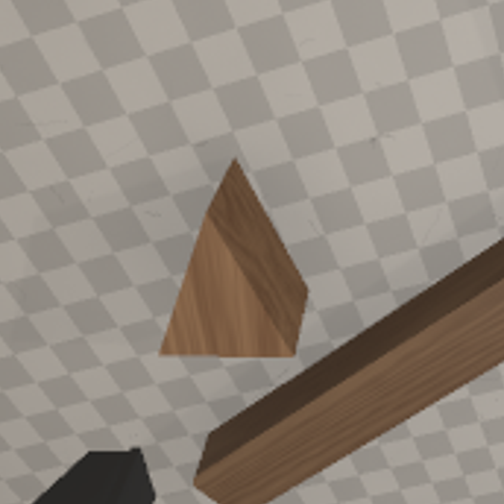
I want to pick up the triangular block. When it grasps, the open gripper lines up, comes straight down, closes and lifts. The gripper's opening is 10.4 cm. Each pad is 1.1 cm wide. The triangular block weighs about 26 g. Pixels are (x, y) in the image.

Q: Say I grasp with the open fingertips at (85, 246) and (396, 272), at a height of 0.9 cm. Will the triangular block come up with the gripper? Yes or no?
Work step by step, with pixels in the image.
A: Way in: clear.
The fingers overlap it by 3.0 cm from their tips.
Width at the pads: 3.1 cm
Once gripped, the pads press on it about 20° from head-on.
Weight: about 26 g
Center of mass: (233, 277), 0.1 cm horizontally from the middle of where it's gripped
The pads can hold that.
Answer: Yes
